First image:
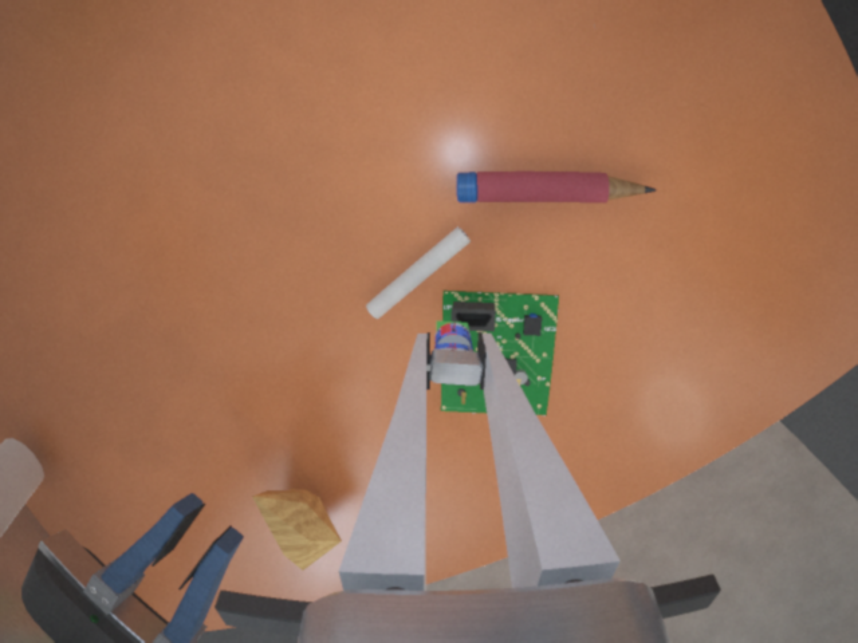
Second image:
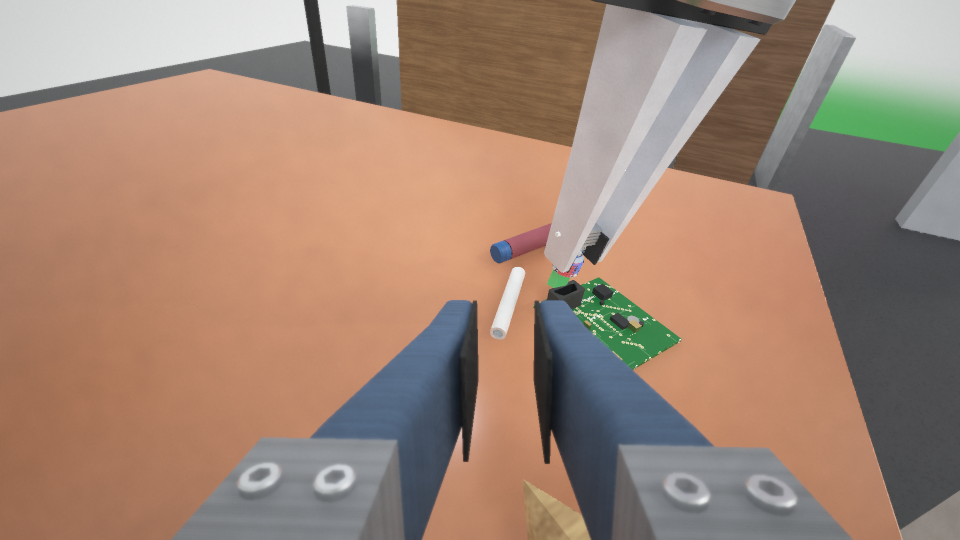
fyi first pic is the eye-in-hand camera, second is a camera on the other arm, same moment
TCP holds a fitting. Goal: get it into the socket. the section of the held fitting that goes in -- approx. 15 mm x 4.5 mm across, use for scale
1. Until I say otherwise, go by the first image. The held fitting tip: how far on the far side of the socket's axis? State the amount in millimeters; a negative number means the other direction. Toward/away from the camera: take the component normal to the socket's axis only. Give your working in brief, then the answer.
The first image: leading end at (451, 325), socket at (473, 320)
The second image: leading end at (557, 284), socket at (567, 289)
Let g be the gap along the axis, d the offset away from the first image's camera, and s the offset to the right in the first image
s ≈ -10.0 mm
In the first image it looks 3.3 mm out along the axis: 0.29 g + 0.95 d + 0.07 s = 3.3
In the second image it looks 1.7 mm out along the axis: 0.79 g - 0.44 d + 0.43 s = 1.7
Solving: g = 8.5 mm, d = 1.6 mm
Answer: 1.6
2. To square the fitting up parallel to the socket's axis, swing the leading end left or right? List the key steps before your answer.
Leading end at (451, 325)
30 mm back along its center line: (454, 357)
If it were straight, that would be at (446, 348)
The difference has a component of 9.0 px right
At about 2.41 px/mm, that's 9.0 / 2.41 = 3.7 mm
Its back end leans asin(3.7 / 30) = 7° that way, so its leading end points left
Answer: Right
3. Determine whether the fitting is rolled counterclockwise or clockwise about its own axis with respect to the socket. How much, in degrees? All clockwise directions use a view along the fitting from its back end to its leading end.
Clockwise, 5 degrees
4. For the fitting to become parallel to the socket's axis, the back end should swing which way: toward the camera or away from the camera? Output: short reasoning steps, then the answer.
If it were straight, the fitting would be seen about 18° from end-on
It's seen about 26° from end-on
Its back end leans 26 - 18 = 8° away from the camera, so its leading end points toward the camera
Answer: Toward
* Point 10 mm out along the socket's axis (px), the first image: (472, 326)
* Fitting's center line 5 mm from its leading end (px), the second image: (560, 278)
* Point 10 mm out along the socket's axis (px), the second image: (570, 276)
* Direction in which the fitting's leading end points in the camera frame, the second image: [-0.23, 0.74, 0.63]
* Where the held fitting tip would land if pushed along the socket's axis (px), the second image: (555, 295)
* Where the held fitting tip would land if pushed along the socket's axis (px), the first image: (452, 320)
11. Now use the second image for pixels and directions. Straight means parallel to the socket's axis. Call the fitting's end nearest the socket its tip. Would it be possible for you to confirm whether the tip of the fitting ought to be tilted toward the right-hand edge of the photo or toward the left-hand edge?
It ought to be tilted toward the right-hand edge.
